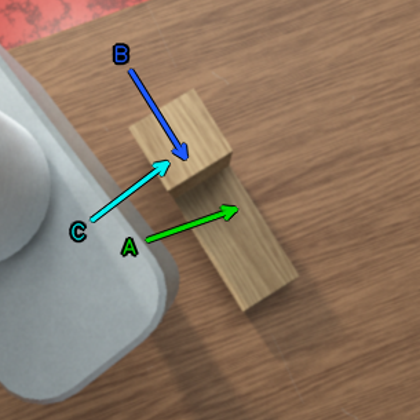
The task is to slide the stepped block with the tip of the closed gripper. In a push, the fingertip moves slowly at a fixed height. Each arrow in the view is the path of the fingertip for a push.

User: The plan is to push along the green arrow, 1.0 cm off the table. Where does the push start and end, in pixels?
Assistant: From (147, 240) to (234, 209)

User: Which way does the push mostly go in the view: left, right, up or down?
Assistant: right

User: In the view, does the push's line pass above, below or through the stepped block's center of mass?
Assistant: Below it

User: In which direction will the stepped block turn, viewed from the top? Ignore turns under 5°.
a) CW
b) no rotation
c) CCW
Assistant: c
